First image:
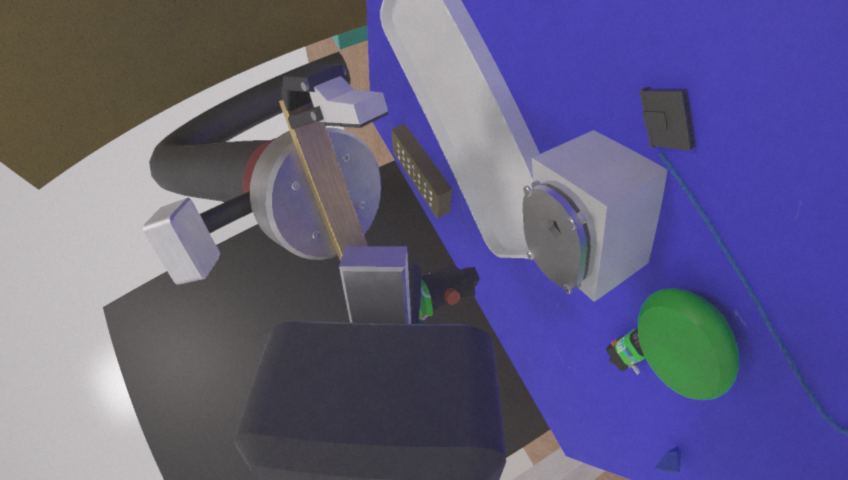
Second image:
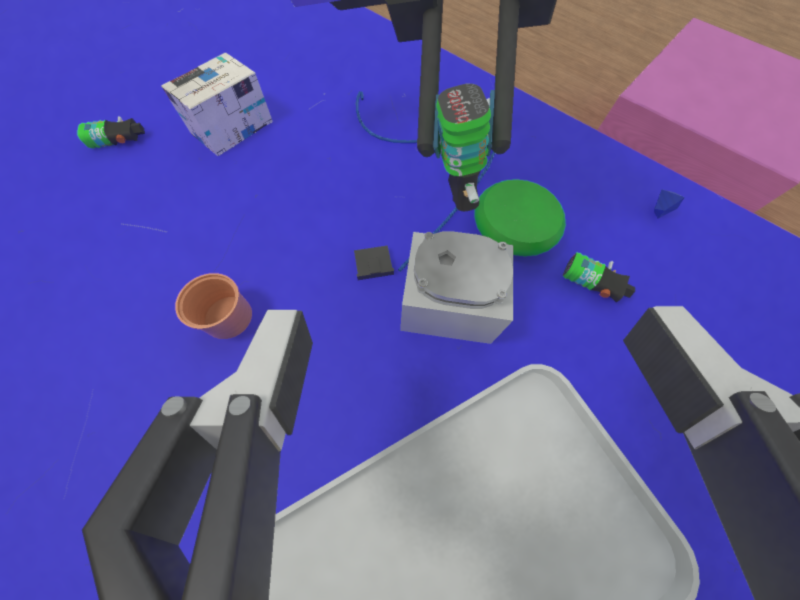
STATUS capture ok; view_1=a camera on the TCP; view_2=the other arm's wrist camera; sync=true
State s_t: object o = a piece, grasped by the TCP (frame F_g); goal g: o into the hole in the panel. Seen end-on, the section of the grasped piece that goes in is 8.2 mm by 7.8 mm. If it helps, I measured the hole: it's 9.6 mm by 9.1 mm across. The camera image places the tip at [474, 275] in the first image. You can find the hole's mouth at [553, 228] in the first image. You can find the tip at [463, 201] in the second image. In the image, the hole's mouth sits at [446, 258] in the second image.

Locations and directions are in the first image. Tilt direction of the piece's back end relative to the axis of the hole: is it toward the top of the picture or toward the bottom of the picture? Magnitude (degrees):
Up, 8°
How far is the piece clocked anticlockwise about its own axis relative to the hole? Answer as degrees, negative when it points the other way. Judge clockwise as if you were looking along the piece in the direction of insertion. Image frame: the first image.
17
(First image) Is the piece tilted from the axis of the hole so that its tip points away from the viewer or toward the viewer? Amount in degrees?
Away, 8°
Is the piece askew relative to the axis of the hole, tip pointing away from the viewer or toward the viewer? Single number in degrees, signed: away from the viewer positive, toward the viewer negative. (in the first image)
8
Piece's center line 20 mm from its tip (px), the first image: [427, 291]
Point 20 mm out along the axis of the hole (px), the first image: [515, 249]
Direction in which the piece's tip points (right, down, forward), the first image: [0.90, -0.27, 0.35]
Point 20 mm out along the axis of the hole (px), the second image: [453, 235]
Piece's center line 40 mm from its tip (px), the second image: [462, 106]
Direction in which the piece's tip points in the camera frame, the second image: [0.18, 0.42, 0.89]
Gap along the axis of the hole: 40.9 mm
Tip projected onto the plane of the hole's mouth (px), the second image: [447, 256]
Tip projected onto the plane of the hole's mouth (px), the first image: [555, 230]
